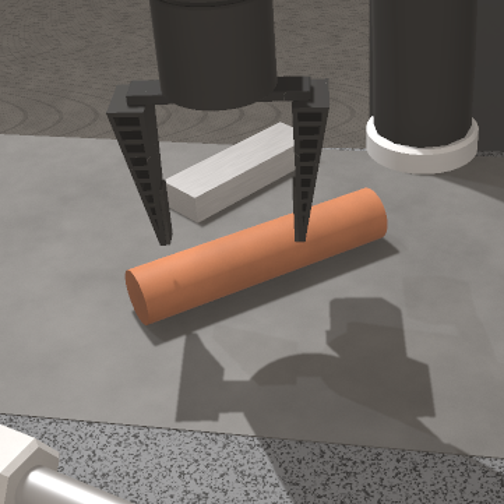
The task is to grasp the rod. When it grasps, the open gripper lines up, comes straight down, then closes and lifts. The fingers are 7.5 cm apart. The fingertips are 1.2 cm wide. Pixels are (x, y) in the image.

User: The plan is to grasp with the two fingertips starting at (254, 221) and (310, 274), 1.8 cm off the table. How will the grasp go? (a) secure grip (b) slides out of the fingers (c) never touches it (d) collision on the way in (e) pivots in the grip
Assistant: a
